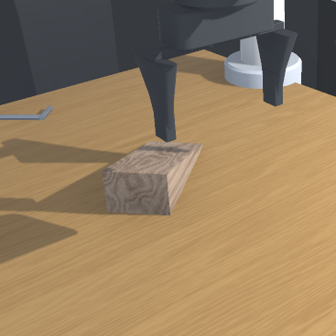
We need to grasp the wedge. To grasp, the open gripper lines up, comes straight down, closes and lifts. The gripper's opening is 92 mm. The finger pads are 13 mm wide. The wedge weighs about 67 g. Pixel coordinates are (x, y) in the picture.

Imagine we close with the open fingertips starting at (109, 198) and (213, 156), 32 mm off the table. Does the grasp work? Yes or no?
No
